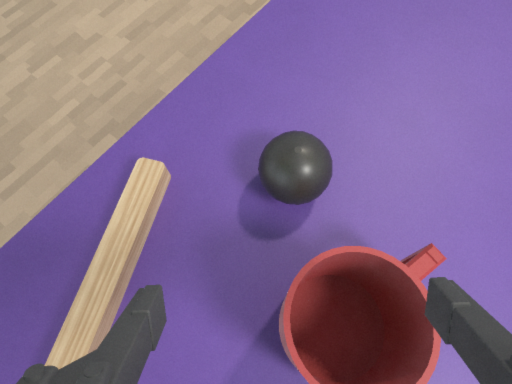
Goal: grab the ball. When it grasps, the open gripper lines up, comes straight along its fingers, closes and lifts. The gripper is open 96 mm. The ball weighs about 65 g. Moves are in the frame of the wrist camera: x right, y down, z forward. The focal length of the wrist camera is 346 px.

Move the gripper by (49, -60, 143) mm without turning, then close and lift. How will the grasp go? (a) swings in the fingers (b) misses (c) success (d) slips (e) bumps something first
e

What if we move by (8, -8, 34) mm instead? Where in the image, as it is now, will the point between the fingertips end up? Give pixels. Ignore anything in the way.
(304, 260)

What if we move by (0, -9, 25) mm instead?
(288, 261)

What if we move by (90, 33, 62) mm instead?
(446, 324)

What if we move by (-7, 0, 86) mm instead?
(267, 256)
